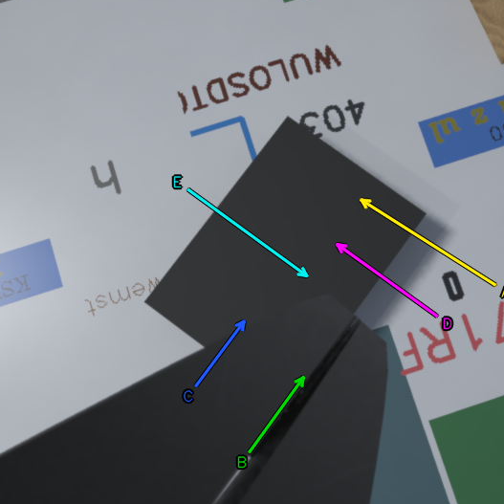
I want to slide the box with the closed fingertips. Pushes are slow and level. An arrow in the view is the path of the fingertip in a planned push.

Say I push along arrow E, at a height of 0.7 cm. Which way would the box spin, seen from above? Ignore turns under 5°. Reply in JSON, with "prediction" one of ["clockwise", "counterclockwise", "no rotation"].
{"prediction": "no rotation"}
